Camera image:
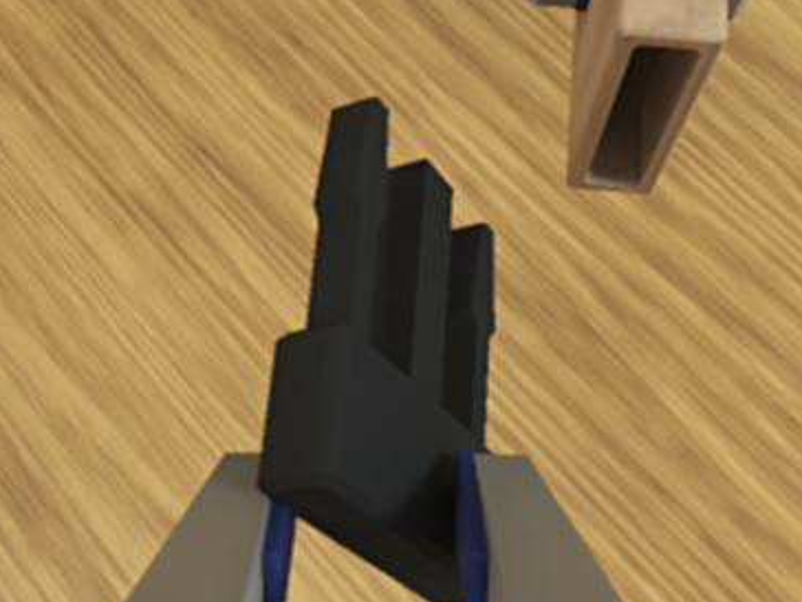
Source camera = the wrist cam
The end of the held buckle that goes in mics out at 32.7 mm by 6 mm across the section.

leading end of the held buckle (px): [418, 176]
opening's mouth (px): [636, 124]
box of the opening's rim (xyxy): [583, 44, 703, 188]
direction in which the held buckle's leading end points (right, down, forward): [0.08, -0.88, 0.47]
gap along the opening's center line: 4 mm
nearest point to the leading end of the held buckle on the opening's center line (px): [635, 154]
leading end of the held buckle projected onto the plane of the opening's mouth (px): [420, 147]
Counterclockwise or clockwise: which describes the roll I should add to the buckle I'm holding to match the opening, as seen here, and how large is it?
Clockwise, 31.2°.
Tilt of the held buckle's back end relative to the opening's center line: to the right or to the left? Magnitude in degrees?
right, 1.2 deg
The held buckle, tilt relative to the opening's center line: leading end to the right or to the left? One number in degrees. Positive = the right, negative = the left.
-1.2
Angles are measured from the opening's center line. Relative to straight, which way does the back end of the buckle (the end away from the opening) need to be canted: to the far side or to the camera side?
Far side
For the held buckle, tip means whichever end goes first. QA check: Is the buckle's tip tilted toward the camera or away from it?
The tip is tilted 11.2° away from the camera.
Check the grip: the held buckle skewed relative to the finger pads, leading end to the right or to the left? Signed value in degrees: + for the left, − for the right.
-4.2
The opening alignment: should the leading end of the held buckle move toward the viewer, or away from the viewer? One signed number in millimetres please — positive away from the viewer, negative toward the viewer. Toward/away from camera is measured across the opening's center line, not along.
-8
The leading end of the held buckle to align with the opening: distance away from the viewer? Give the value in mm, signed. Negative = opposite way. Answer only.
-8
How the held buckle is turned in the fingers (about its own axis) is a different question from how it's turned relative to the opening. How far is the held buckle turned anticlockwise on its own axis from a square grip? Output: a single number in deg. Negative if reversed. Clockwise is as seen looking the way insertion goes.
+30.4
